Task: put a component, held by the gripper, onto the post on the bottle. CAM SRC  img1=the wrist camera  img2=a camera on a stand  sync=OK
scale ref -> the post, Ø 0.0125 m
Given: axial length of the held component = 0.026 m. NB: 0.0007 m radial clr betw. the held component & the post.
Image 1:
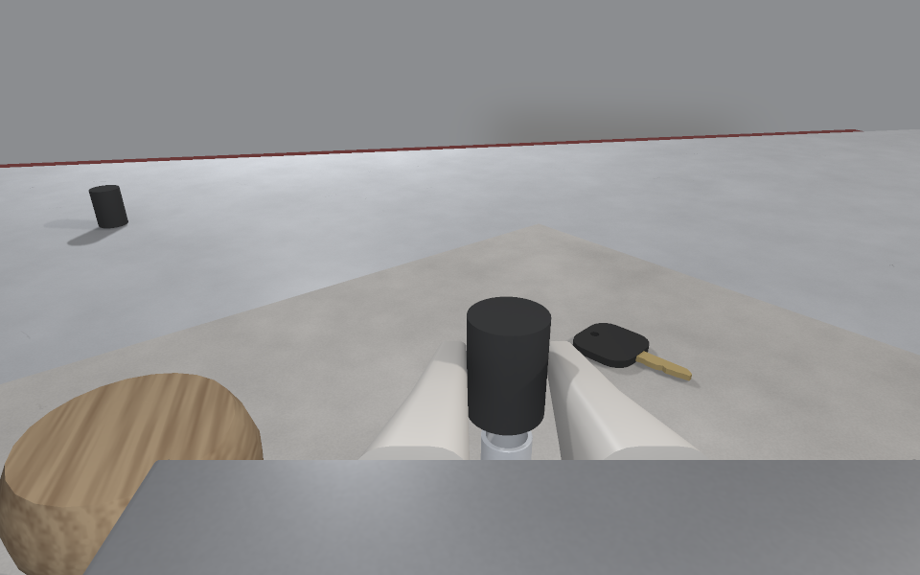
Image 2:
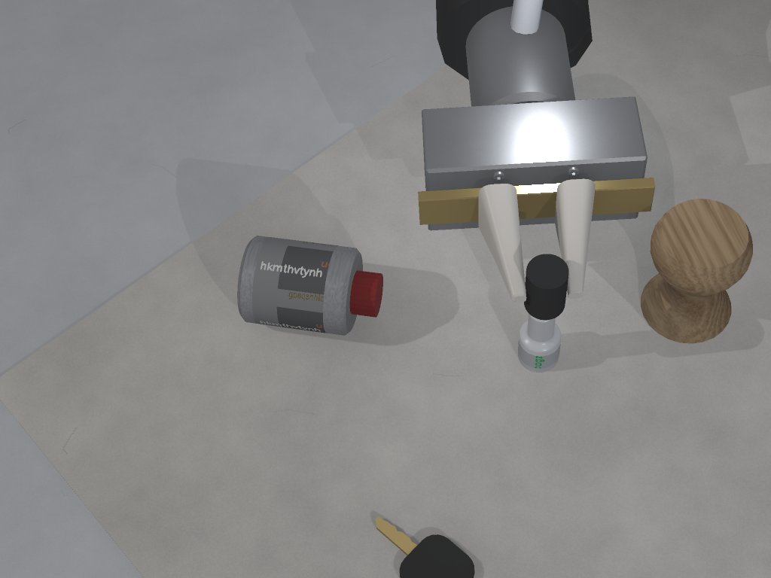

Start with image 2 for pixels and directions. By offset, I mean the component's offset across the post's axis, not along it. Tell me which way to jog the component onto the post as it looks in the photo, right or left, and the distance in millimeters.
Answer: Left, 1 millimeter
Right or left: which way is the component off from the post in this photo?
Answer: It's off to the right.
